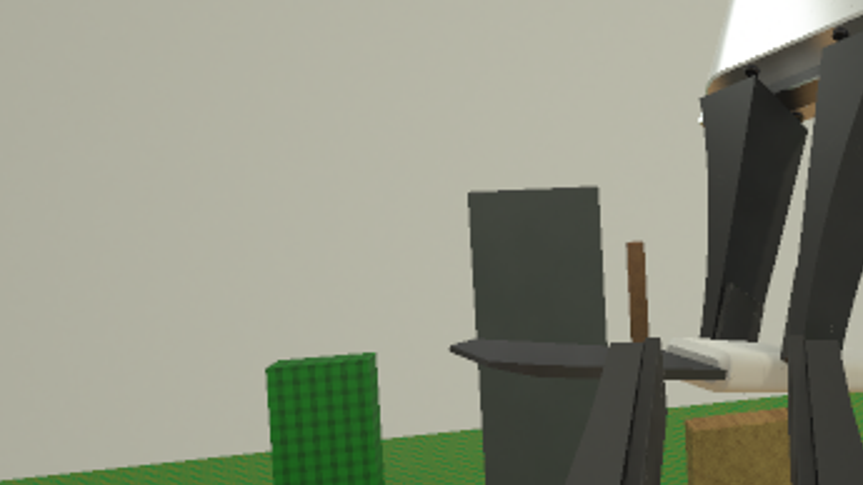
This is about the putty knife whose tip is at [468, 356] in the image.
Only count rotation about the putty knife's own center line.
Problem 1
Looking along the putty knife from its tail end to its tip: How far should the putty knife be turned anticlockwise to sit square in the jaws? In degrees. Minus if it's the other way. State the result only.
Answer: -20
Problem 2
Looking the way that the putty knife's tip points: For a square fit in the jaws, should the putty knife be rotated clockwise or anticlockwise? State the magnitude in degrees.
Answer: 20° clockwise
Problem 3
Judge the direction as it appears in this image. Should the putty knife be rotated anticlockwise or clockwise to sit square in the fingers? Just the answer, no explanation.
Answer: anticlockwise
